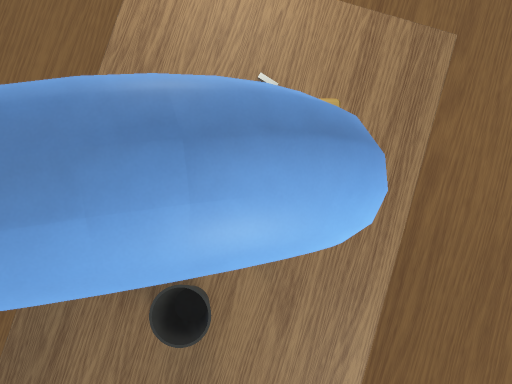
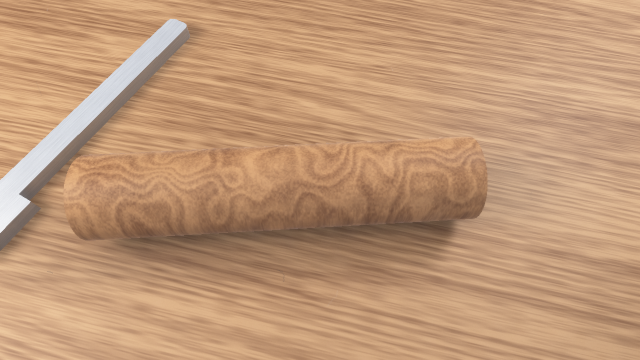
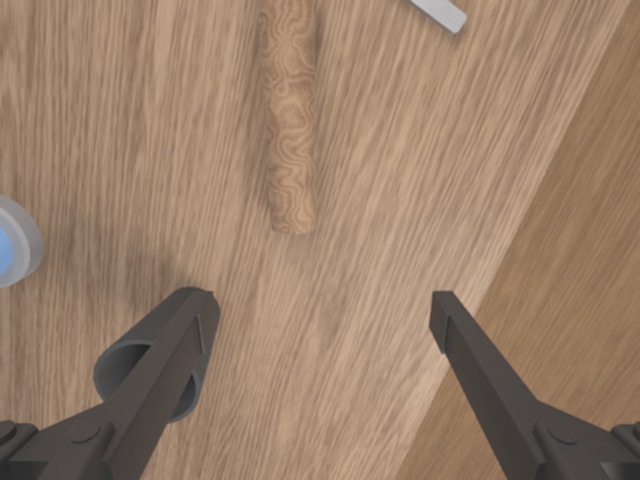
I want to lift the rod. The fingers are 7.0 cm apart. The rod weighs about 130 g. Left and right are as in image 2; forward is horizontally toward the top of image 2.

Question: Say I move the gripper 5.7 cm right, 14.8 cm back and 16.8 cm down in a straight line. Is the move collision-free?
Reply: Yes
